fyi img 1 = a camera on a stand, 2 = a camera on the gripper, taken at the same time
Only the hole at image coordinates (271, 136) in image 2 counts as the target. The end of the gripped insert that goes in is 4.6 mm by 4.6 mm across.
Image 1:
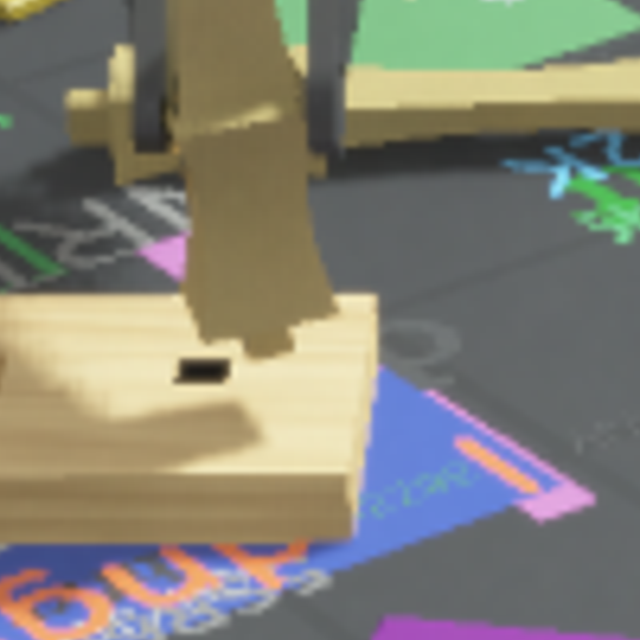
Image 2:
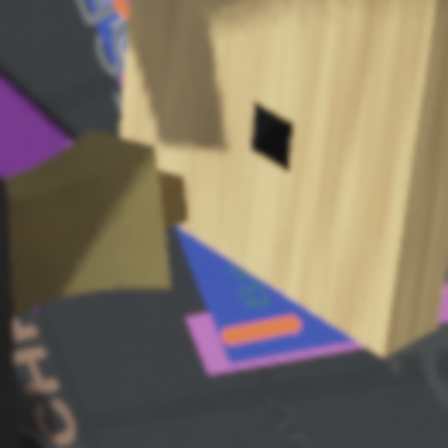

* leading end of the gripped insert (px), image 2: [173, 194]
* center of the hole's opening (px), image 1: [202, 372]
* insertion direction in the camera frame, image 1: [0.03, 0.87, 0.48]
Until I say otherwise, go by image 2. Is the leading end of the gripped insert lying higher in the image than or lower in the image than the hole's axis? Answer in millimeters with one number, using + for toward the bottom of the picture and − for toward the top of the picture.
+1.2
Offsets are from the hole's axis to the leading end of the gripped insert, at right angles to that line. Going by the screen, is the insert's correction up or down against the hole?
The correction is up on the screen.
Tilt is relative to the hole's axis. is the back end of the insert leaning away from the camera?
yes
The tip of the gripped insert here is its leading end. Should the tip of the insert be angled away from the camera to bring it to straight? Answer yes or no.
yes
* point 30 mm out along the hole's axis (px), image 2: [24, 246]
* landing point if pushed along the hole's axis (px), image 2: [219, 173]
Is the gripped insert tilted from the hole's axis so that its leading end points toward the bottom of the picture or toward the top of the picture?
down
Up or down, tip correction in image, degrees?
Up 6°
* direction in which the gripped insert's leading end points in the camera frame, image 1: [0.08, 0.81, 0.57]
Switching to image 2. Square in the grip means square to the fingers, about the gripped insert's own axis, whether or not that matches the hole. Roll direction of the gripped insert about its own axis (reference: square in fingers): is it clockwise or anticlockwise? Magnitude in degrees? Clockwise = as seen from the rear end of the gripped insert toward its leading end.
18 degrees anticlockwise
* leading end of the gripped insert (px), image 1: [266, 346]
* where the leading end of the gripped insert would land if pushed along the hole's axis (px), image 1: [269, 402]
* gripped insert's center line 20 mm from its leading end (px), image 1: [243, 170]
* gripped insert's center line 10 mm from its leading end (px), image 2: [87, 220]
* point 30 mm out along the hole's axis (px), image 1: [182, 93]
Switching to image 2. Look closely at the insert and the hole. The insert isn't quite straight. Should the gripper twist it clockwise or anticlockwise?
clockwise
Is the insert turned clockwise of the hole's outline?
No.
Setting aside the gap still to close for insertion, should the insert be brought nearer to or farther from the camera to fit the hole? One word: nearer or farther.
nearer
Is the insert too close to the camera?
No.
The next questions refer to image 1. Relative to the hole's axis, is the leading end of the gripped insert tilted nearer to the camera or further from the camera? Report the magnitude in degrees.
6 degrees further
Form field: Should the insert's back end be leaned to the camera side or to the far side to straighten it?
The back end should be leaned 6° to the far side.
